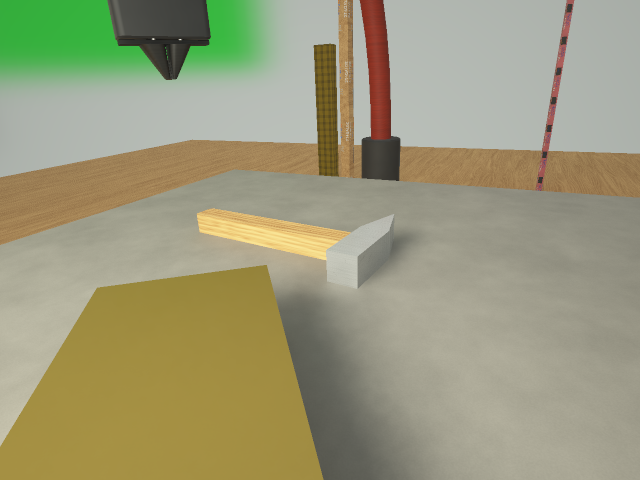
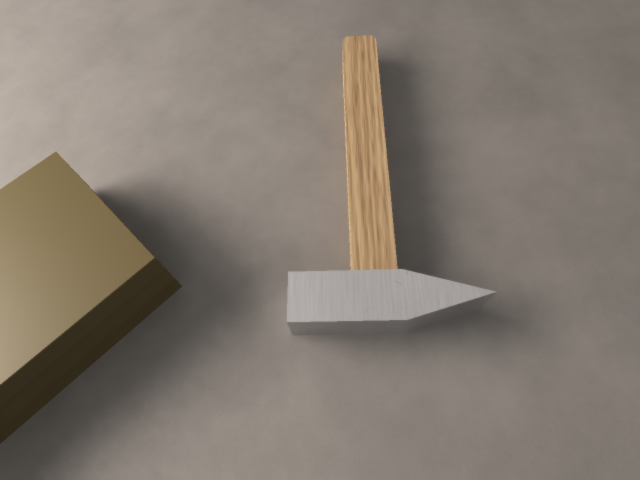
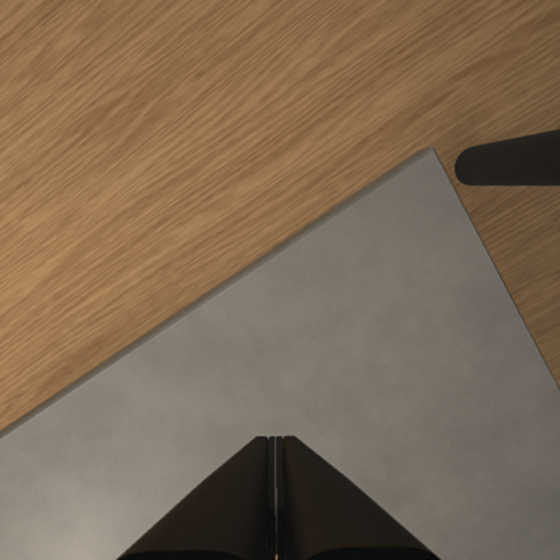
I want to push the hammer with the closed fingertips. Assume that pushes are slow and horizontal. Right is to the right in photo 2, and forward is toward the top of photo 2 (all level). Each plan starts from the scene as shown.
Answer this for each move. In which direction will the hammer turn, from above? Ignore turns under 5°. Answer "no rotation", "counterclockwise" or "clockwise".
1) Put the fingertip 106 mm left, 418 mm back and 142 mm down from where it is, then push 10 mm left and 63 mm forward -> no rotation
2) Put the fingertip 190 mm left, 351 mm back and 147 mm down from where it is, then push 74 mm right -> no rotation
